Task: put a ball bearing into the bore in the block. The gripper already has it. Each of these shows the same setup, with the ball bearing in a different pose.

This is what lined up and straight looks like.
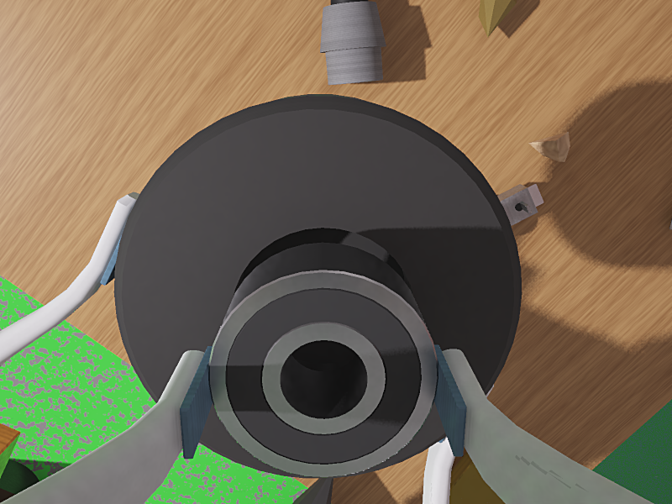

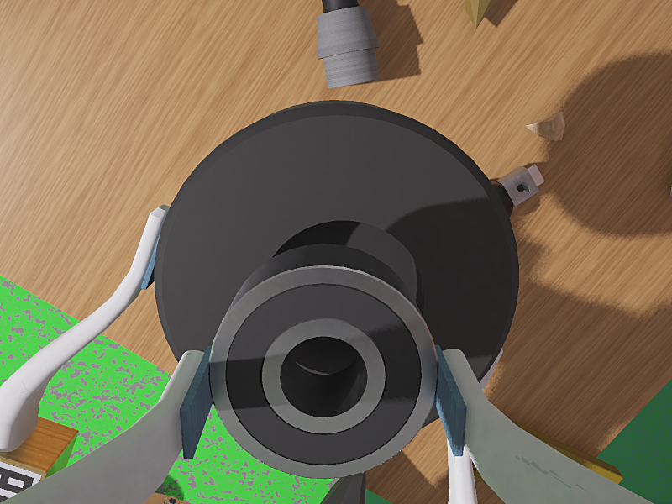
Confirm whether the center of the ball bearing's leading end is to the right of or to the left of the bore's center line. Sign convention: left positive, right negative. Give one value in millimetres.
4.3
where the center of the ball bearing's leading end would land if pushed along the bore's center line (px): x=324, y=296
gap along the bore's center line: 24.4 mm
